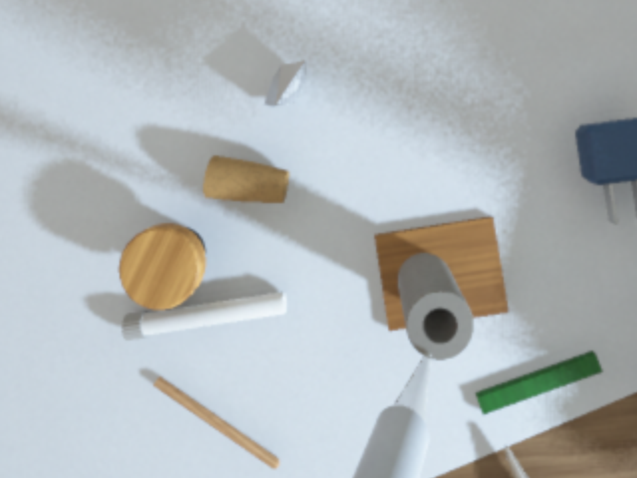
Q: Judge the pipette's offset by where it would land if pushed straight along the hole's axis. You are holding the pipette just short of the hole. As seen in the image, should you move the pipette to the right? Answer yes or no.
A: Yes

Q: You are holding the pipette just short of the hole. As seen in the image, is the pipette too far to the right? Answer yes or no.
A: No

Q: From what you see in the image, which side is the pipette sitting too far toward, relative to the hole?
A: The left

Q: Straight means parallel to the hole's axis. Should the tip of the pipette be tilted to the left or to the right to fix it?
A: The tip should be tilted to the left.

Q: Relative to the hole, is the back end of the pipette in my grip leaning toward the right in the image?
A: No

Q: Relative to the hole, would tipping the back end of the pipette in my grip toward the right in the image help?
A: Yes

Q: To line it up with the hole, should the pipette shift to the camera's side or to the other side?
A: the camera's side

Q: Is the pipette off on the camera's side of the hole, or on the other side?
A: the other side
